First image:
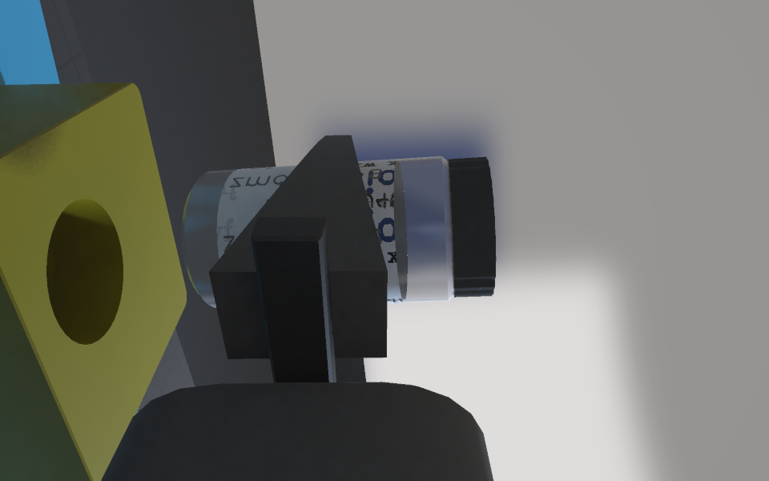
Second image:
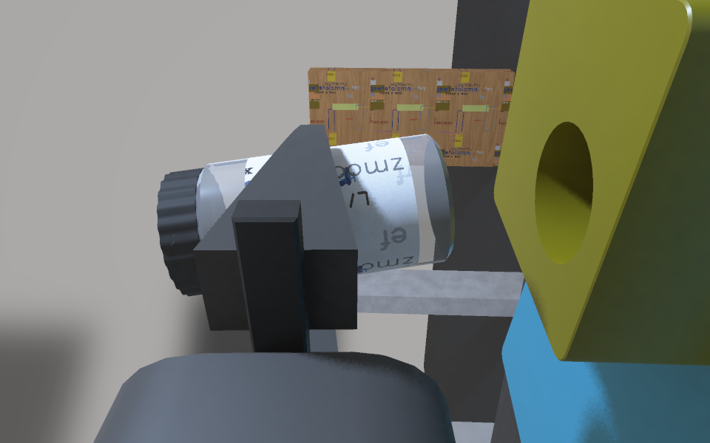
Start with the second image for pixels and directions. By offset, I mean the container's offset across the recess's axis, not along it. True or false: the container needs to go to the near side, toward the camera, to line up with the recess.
True
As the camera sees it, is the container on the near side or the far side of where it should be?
the far side
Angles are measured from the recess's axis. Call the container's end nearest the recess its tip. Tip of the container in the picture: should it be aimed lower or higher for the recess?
lower
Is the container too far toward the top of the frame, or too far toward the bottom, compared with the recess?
Too far toward the bottom
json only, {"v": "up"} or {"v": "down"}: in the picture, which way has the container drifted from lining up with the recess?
{"v": "down"}
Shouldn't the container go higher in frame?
Yes
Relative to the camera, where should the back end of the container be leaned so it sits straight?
Away from the camera
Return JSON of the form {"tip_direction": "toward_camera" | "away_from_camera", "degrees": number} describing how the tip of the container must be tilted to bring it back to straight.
{"tip_direction": "toward_camera", "degrees": 5}
